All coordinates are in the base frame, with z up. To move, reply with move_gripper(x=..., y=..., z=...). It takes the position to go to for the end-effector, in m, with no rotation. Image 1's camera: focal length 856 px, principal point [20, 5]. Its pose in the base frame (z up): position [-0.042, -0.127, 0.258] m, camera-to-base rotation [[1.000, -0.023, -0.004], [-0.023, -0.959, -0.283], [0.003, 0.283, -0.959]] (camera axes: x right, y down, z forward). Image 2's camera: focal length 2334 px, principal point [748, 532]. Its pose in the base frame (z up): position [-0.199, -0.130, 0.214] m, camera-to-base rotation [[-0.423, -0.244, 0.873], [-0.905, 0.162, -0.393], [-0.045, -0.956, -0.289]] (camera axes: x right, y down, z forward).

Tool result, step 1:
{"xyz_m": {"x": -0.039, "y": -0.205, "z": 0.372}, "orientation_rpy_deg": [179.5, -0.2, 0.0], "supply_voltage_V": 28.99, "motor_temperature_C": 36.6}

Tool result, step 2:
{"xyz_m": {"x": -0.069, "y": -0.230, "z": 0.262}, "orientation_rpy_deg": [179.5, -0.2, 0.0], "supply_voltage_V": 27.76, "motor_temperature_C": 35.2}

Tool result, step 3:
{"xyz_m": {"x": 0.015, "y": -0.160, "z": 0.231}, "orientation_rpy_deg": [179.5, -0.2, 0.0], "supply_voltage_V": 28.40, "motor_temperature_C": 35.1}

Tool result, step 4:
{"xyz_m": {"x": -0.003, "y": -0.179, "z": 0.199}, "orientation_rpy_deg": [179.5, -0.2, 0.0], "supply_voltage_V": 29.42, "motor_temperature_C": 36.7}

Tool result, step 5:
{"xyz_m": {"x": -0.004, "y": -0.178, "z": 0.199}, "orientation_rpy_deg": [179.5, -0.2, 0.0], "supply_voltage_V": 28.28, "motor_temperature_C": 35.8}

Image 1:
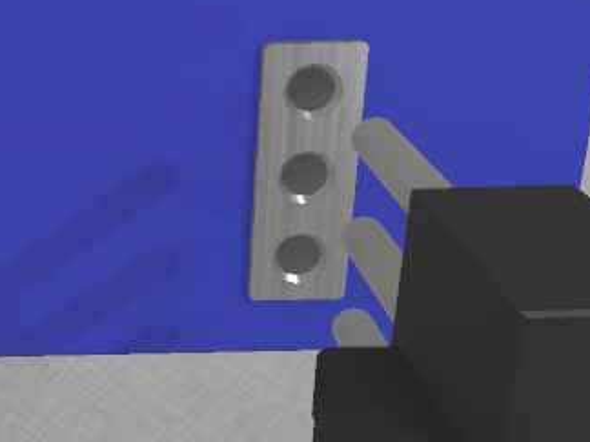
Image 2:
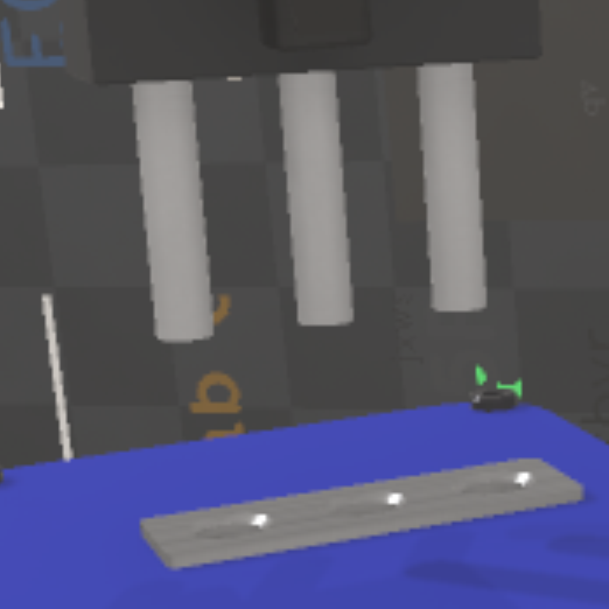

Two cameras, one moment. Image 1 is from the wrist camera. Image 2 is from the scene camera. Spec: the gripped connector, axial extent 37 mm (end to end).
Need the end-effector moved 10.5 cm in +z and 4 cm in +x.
move_gripper(x=0.036, y=-0.178, z=0.304)
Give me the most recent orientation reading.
[179.5, -0.2, 0.0]
